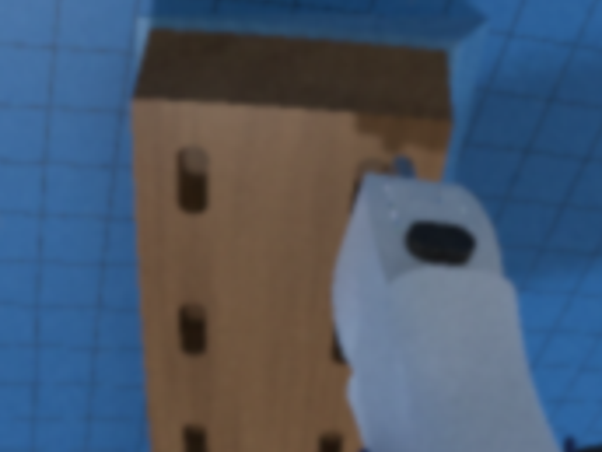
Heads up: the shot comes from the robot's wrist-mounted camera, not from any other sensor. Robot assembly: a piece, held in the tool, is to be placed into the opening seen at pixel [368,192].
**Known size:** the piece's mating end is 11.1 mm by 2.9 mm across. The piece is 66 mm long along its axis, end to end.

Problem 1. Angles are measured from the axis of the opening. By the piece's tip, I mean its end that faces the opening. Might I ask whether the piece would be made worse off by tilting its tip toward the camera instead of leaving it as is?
No
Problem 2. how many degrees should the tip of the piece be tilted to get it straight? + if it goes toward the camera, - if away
+2°
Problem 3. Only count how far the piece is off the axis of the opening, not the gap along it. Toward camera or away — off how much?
8.1 mm toward the camera.
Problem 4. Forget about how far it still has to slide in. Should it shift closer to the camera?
No
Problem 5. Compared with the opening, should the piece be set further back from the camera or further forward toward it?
Further back
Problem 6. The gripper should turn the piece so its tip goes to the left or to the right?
So the tip goes to the right.
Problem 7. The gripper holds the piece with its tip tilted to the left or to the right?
The tip is tilted to the left.
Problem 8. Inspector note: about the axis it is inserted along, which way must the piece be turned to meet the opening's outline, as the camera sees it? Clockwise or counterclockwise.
counterclockwise
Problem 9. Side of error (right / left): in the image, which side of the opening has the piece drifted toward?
Right
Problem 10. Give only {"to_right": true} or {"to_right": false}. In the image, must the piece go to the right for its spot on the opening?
{"to_right": false}
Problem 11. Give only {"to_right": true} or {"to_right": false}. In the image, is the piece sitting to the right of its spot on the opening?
{"to_right": true}
